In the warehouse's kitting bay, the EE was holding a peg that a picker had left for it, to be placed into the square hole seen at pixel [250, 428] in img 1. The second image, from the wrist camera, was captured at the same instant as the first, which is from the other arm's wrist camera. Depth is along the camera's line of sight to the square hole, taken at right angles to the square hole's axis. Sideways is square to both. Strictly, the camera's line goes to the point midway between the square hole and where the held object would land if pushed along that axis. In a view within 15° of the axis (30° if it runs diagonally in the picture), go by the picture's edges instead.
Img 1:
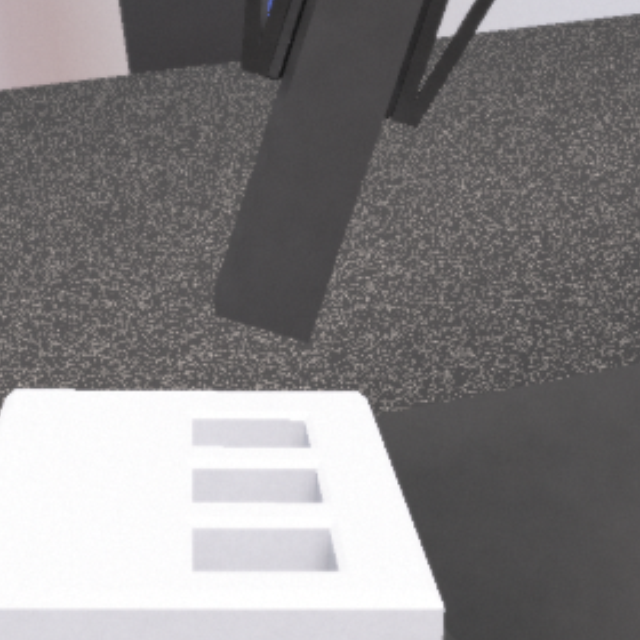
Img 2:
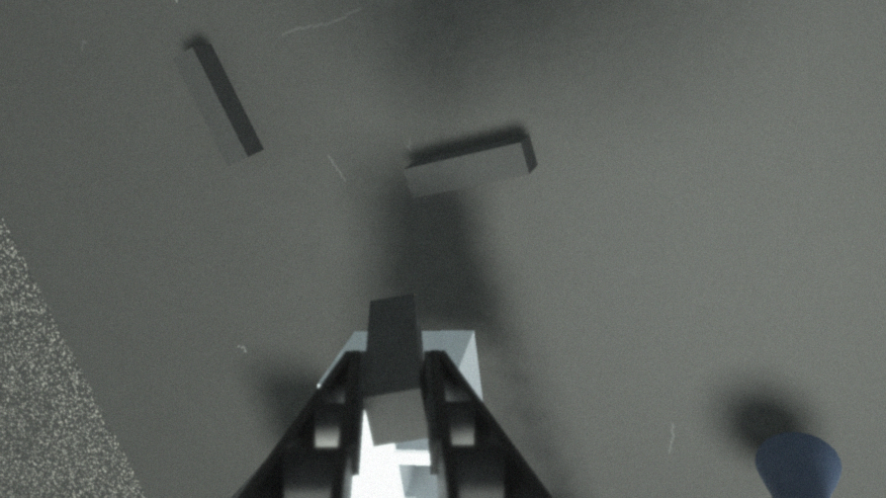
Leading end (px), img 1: (259, 318)
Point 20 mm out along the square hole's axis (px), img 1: (253, 226)
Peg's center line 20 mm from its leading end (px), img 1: (312, 156)
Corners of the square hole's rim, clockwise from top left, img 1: (191, 412), (304, 413), (312, 446), (191, 445)
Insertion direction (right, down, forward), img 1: [-0.02, 0.96, 0.26]
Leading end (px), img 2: (396, 317)
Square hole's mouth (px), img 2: (411, 434)
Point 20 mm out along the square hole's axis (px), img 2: (390, 482)
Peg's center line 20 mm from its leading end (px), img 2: (396, 355)
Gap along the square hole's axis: 2.8 mm
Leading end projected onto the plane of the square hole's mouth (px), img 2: (399, 312)
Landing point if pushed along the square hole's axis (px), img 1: (259, 341)
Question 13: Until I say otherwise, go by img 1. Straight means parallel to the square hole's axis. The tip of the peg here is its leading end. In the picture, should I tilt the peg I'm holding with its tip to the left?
No
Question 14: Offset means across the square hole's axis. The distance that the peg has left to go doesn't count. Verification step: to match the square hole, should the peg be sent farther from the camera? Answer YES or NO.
NO
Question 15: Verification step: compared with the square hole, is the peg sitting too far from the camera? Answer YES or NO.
YES
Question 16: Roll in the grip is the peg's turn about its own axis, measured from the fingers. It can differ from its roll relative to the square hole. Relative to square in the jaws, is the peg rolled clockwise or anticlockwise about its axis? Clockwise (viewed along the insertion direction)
Anticlockwise
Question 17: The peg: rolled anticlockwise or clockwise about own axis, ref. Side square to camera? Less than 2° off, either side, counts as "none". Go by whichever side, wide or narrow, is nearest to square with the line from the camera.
Anticlockwise
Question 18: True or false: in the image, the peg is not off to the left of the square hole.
True
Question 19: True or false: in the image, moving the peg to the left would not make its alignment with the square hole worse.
True
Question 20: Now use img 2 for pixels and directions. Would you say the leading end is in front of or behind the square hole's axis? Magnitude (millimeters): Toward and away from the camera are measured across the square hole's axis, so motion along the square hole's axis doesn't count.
32.5 mm in front
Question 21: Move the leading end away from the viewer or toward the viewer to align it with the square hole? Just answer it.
Away
